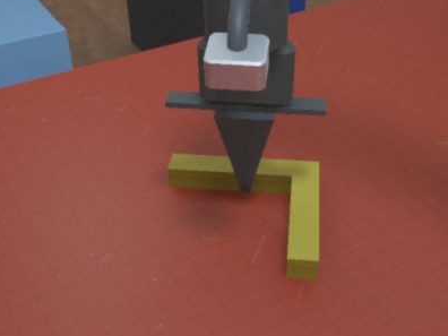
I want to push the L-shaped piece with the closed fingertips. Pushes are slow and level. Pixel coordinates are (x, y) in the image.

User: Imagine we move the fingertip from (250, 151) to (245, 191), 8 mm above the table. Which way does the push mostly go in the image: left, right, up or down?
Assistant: down

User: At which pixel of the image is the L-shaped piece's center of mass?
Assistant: (268, 195)

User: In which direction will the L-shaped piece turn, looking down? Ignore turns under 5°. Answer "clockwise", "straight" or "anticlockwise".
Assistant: anticlockwise
